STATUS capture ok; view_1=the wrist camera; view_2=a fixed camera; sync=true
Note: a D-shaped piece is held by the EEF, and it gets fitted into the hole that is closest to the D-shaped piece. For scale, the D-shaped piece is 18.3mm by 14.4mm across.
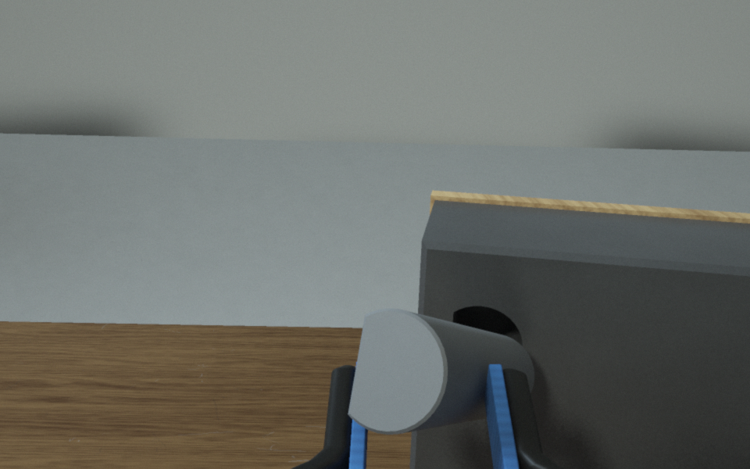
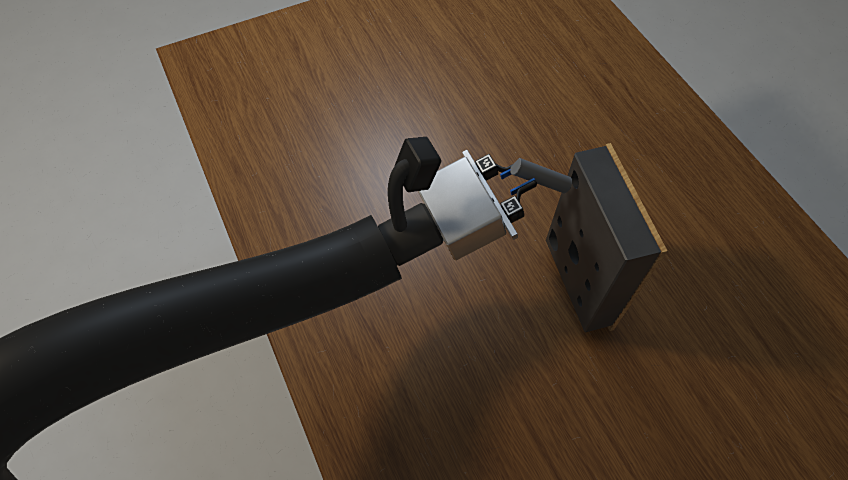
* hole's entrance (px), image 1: [478, 345]
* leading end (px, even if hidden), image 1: [494, 374]
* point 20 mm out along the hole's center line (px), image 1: [475, 389]
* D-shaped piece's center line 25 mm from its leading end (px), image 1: [463, 373]
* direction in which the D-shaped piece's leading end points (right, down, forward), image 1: [0.39, 0.18, 0.90]
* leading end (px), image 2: [566, 185]
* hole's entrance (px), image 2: [574, 178]
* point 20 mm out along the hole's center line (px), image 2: [556, 183]
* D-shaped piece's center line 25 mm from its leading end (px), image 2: [547, 177]
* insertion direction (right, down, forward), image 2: [0.96, -0.23, 0.14]
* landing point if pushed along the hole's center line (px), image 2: [575, 183]
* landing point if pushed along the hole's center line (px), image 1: [495, 353]
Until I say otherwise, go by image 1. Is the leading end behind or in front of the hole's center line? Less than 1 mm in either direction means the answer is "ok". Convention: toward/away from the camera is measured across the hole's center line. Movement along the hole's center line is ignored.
behind
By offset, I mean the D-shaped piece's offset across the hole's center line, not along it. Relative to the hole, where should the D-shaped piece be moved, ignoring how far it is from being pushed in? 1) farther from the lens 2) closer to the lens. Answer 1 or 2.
2
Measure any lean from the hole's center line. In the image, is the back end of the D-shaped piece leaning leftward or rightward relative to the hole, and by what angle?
Leftward, 14.7°
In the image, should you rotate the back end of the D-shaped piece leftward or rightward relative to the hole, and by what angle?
Rightward, 14.7°
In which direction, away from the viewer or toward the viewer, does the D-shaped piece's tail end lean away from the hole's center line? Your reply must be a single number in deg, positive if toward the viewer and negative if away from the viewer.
29.1
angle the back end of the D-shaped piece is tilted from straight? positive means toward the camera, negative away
+29.1°
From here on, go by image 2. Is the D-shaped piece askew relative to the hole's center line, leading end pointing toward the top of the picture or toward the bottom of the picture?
down
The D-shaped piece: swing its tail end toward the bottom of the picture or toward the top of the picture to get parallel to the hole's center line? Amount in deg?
28.0° down
